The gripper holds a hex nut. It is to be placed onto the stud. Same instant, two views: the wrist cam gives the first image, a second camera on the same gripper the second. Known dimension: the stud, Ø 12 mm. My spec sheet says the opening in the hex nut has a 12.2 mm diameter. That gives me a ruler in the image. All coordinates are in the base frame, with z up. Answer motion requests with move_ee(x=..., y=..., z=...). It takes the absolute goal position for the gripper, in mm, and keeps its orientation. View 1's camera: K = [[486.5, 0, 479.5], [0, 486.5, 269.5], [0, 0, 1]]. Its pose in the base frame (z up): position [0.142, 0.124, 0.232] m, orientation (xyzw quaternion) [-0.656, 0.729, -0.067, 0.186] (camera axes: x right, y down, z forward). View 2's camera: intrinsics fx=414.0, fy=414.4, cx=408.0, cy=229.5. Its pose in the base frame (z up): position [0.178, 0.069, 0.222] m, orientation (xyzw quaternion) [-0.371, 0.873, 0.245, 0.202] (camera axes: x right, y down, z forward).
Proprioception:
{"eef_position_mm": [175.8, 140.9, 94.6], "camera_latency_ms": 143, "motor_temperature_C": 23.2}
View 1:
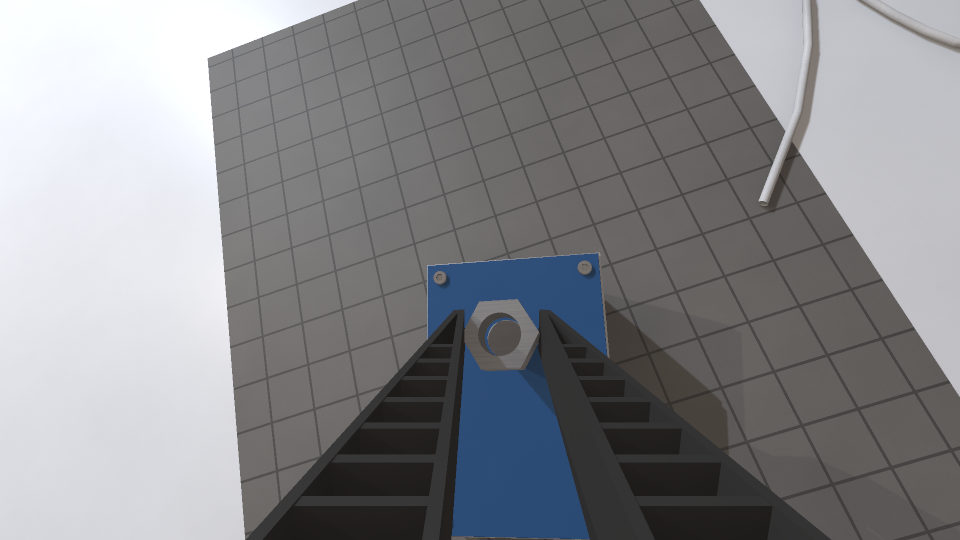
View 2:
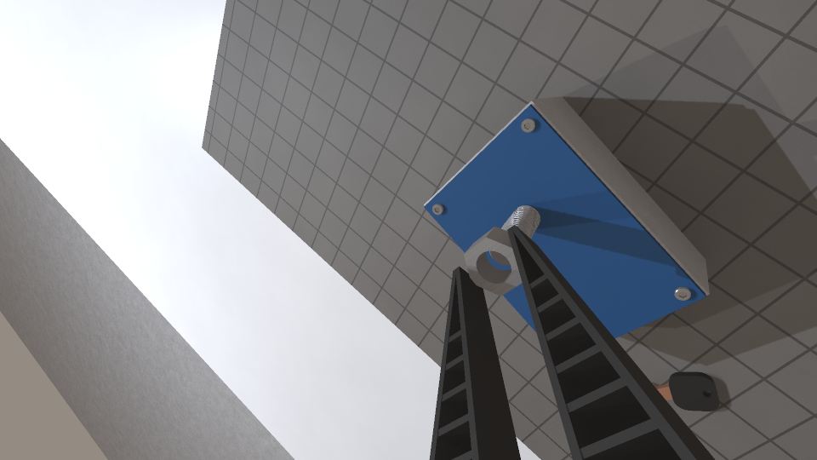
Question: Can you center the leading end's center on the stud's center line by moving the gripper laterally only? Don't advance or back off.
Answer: move_ee(x=175.8, y=140.9, z=94.6)
